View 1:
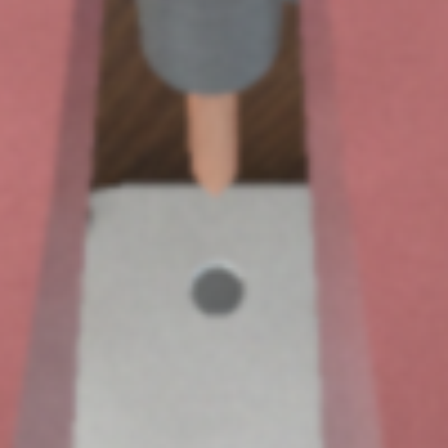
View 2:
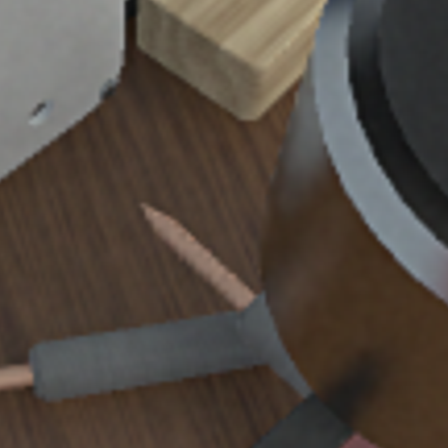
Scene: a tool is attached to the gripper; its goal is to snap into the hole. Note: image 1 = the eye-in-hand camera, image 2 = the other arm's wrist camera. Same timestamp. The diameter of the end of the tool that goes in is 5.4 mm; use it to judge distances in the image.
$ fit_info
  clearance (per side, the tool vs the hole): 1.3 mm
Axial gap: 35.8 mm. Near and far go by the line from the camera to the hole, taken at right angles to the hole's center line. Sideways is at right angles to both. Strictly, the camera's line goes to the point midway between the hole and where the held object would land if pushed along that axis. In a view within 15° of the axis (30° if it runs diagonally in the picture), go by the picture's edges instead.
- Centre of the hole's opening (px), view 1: [217, 288]
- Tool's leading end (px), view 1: [215, 193]
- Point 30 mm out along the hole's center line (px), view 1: [214, 205]
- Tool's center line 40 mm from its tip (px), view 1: [210, 25]
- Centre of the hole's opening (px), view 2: [42, 112]
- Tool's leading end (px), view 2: [140, 204]
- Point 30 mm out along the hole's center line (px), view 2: [124, 190]
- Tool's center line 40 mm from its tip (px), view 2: [262, 317]
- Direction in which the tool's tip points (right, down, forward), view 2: [-0.70, -0.63, 0.34]
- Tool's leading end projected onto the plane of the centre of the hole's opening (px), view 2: [41, 111]
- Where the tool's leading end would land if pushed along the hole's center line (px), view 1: [218, 294]

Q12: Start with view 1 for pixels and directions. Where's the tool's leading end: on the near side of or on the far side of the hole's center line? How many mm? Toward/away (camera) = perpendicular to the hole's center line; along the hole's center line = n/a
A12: Near side, 1 mm

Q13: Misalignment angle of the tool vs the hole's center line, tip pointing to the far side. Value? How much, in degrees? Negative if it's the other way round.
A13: -0.1
